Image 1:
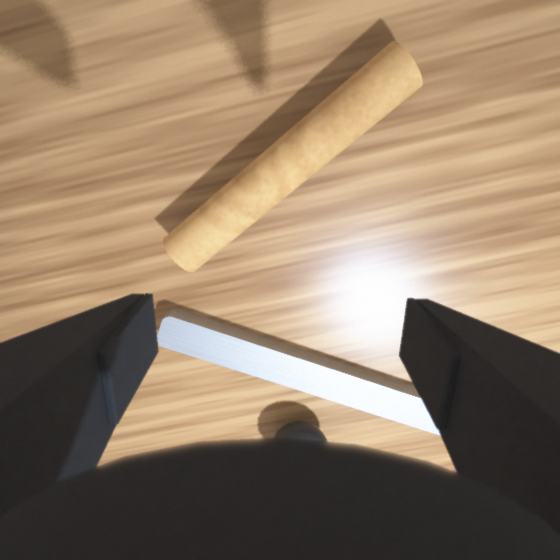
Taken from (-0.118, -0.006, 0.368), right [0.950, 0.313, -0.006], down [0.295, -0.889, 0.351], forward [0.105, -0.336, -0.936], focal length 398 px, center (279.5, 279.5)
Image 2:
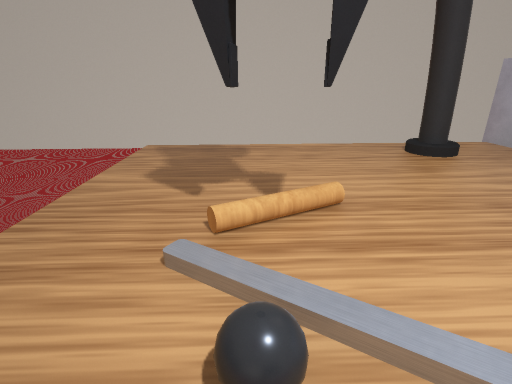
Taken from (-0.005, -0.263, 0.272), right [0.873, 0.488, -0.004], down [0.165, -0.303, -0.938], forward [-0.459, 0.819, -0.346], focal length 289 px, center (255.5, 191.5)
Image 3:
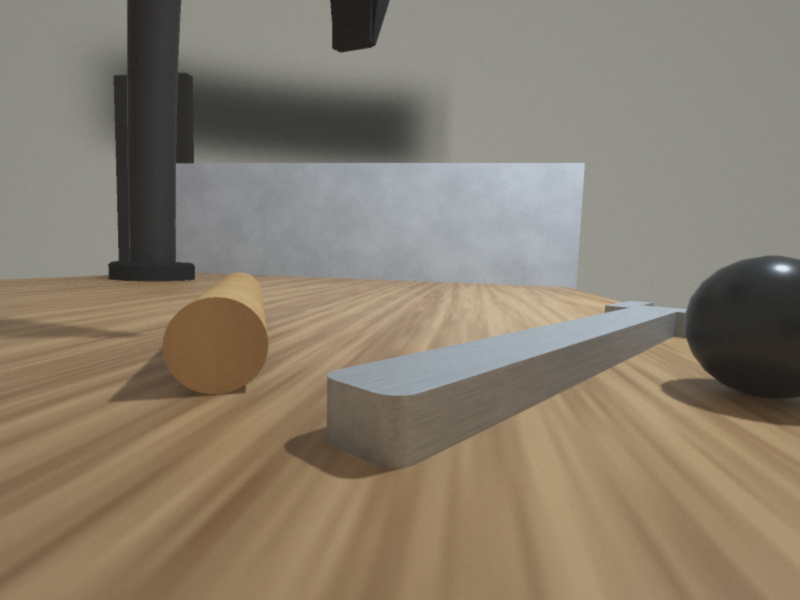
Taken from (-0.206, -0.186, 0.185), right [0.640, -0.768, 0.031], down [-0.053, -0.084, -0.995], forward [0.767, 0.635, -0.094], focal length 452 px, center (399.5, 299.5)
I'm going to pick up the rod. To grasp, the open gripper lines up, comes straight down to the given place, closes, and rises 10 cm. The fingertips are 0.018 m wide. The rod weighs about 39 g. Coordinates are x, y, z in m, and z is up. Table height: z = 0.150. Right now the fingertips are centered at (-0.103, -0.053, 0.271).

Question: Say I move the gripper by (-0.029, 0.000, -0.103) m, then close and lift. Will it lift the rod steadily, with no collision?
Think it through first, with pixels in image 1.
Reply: Open fingertips: (160, 215) and (292, 217)
Their height above the table: 0.018 m
Way in: clear.
The fingers overlap it by 0.006 m from their tips.
They meet a corner or a slope.
That's too steep for friction to hold.
Answer: No

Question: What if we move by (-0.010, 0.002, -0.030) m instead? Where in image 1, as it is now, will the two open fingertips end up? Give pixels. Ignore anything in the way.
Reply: (155, 270) and (353, 274)

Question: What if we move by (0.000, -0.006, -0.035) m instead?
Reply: (181, 293) and (367, 296)

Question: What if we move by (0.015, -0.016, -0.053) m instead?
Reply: (222, 307) and (383, 310)

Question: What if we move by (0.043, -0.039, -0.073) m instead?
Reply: (270, 348) and (407, 351)

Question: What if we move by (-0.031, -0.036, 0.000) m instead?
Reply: (26, 397) and (253, 401)

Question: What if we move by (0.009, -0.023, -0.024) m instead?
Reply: (189, 355) and (379, 358)
